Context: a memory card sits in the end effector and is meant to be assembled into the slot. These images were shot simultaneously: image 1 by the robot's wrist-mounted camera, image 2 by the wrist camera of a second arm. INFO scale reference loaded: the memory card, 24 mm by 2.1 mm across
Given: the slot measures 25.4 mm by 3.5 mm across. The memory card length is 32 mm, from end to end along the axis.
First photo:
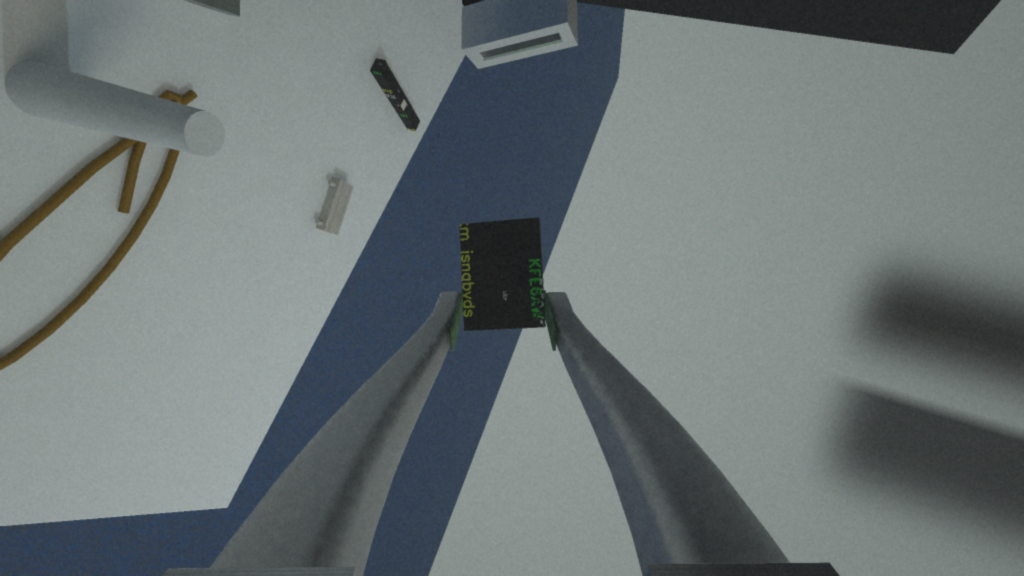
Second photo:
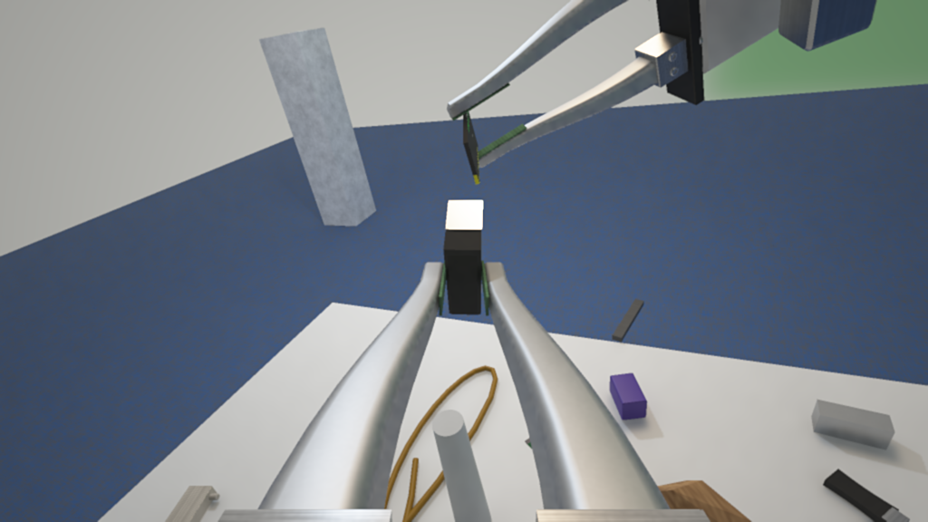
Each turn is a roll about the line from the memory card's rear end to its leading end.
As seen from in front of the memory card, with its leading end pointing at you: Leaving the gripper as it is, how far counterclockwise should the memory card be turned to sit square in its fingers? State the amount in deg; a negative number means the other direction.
10.7

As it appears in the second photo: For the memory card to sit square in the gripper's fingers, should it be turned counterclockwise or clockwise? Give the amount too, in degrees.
counterclockwise, 10.7°
